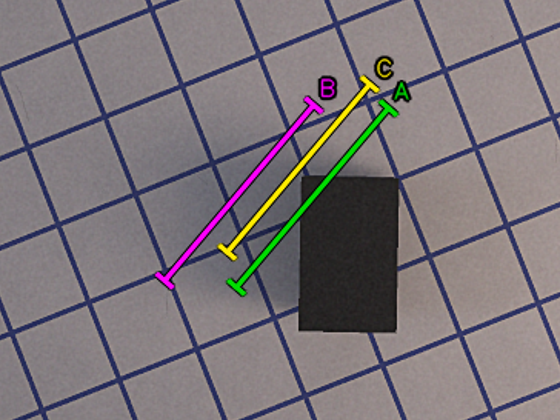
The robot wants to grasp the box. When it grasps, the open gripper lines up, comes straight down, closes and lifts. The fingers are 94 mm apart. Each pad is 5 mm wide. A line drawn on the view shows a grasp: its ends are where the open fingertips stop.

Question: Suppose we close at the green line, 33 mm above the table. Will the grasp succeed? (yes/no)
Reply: no
